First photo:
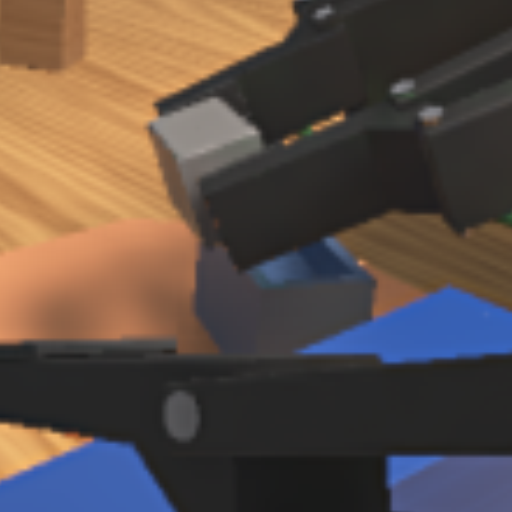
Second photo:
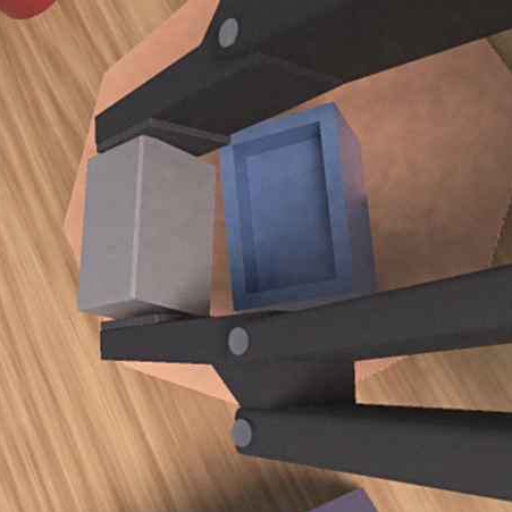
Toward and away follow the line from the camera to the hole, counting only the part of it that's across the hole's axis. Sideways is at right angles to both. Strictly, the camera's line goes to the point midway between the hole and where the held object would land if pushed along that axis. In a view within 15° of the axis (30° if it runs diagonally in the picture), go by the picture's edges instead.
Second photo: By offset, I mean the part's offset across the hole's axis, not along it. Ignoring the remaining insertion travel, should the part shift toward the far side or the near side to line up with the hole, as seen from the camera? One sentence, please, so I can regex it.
It should shift toward the near side.
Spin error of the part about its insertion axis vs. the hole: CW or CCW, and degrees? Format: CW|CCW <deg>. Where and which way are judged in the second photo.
CW 4
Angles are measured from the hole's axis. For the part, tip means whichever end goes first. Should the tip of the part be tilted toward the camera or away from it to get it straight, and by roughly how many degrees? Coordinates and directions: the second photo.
Away from the camera, 19°
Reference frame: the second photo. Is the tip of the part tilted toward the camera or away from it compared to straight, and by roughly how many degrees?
Toward the camera, 19°
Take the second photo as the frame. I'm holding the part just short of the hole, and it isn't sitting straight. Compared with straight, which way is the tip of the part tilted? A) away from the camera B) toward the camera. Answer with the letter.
B
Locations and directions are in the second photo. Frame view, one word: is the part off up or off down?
down
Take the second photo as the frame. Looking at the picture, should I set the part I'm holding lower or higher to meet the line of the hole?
higher
